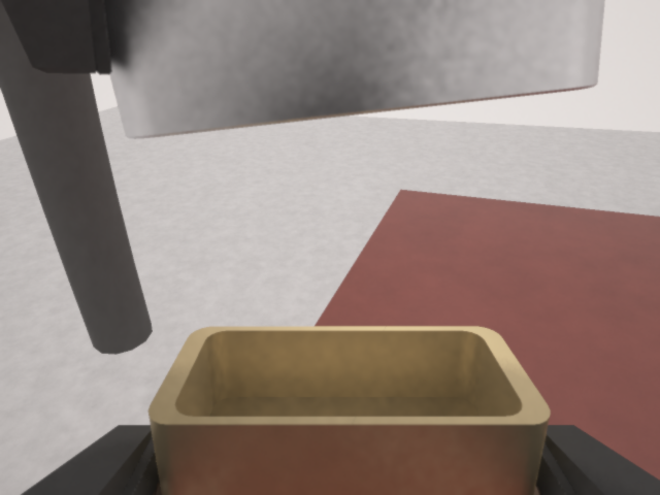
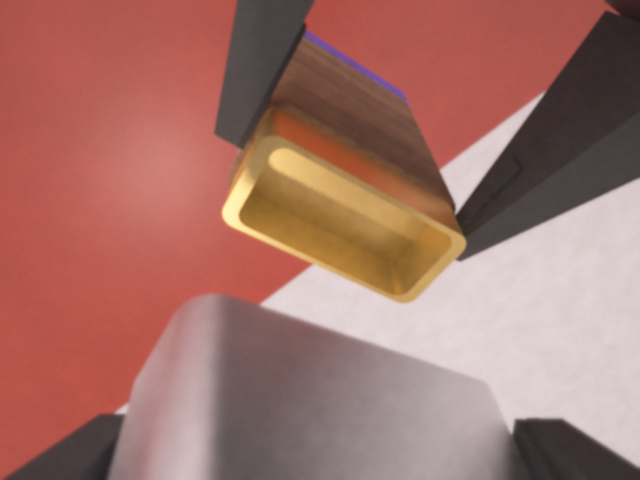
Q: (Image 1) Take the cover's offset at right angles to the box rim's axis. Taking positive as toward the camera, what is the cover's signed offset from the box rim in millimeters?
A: -8.5 mm
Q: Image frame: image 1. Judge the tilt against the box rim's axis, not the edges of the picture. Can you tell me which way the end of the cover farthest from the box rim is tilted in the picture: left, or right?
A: Left
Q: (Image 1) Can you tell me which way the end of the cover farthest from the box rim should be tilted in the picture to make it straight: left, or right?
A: Right
